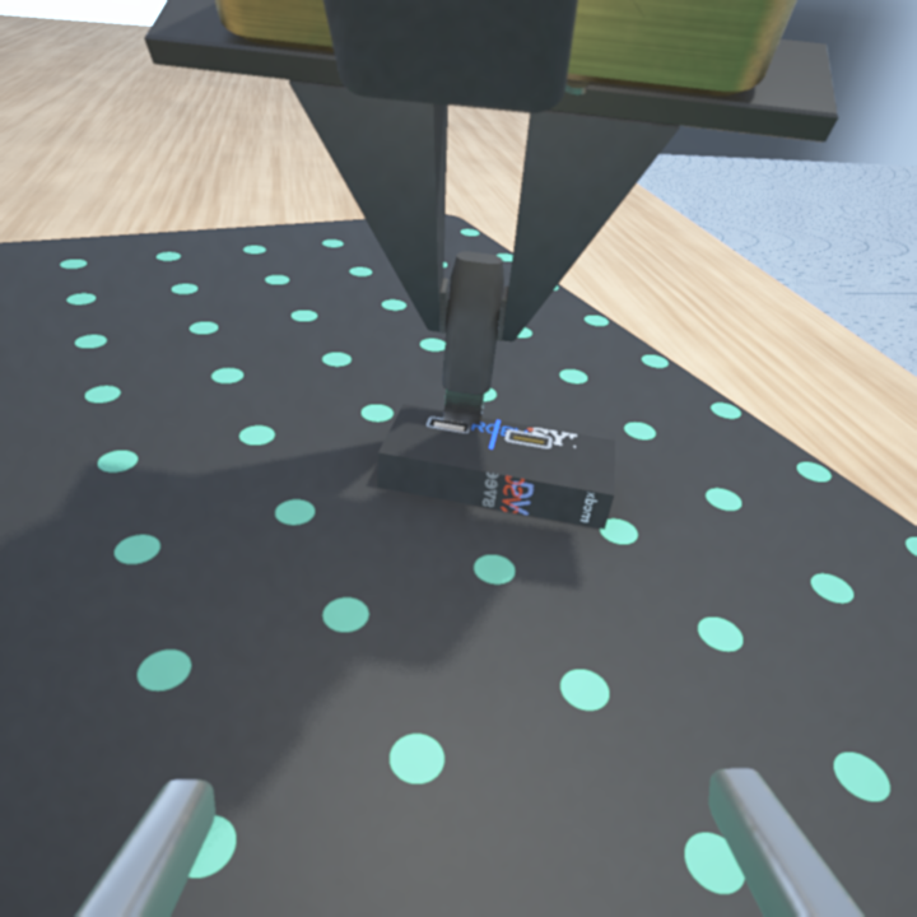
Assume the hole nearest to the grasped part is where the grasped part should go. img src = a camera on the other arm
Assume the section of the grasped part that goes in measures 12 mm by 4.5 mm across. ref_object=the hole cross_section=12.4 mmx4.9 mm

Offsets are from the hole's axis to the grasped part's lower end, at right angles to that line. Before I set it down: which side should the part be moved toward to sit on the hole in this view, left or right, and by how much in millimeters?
Left, 4.1 millimeters
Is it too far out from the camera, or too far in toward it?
Too far out from the camera, 2.4 mm.
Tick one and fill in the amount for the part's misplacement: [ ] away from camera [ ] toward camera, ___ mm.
Away from camera, 2.4 mm
